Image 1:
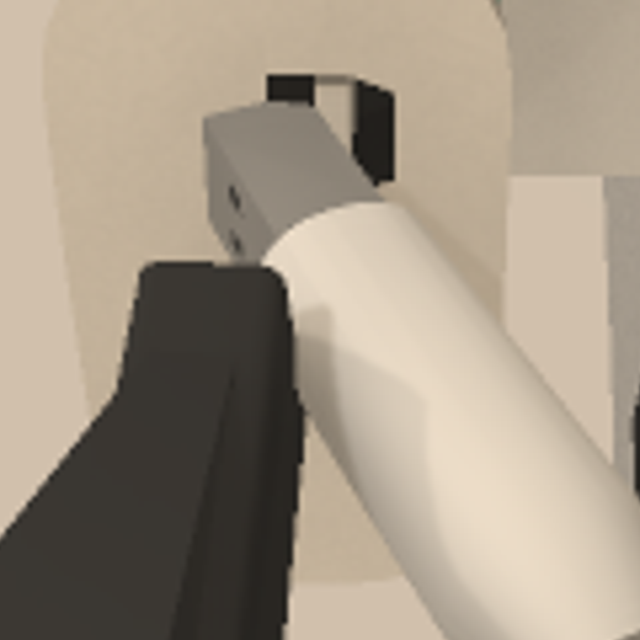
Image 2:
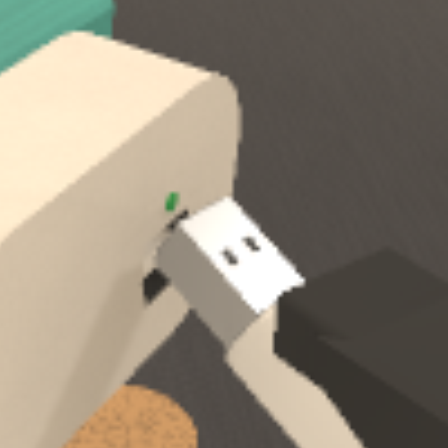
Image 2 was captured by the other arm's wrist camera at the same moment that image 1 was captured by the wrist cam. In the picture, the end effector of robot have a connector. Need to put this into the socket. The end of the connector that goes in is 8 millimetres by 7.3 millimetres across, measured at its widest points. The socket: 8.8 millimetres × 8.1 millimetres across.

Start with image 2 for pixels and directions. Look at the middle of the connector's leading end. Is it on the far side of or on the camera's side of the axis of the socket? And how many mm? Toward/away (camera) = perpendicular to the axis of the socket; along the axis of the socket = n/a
Camera's side, 3 mm
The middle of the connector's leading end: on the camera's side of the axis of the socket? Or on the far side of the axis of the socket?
Camera's side
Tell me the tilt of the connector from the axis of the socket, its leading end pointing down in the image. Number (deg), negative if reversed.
-28
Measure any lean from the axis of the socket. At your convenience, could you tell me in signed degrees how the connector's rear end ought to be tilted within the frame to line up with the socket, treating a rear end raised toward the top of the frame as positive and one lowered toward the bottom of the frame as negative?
+28°
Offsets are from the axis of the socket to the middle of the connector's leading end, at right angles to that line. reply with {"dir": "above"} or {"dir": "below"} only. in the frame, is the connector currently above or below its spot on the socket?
{"dir": "above"}
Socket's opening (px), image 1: [331, 136]
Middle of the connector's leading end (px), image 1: [259, 153]
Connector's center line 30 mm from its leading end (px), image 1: [496, 505]
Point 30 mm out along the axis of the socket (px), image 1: [302, 435]
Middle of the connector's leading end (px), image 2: [185, 229]
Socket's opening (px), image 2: [164, 259]
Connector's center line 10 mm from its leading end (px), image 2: [252, 305]
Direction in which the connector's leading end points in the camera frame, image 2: [-0.65, -0.71, 0.28]
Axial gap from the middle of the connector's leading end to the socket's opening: 2 mm
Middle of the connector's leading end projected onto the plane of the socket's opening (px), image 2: [167, 222]
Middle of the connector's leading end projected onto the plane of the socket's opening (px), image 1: [262, 138]
